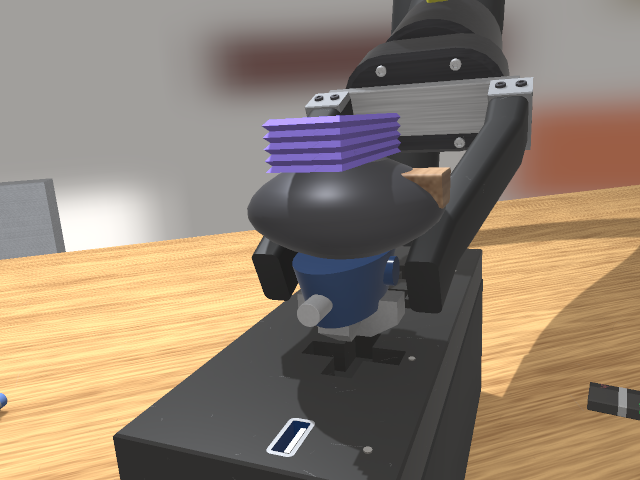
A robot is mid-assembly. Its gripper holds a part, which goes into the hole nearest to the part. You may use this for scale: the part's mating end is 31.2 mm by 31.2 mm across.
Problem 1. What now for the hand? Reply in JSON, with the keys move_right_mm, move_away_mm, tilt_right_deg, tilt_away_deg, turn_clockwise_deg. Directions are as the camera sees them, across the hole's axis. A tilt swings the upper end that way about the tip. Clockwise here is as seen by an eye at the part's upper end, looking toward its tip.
{"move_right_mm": 0.0, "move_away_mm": 0.0, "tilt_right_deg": 0, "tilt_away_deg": 0, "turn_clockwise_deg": 0}
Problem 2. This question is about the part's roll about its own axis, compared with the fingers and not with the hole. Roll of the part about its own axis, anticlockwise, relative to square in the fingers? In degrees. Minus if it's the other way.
0
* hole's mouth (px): (353, 352)
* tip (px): (352, 332)
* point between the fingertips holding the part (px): (342, 282)
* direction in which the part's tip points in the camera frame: [0.06, 0.97, 0.23]
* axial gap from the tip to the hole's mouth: 6.8 mm
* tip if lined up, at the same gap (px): (352, 332)
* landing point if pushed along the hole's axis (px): (353, 352)
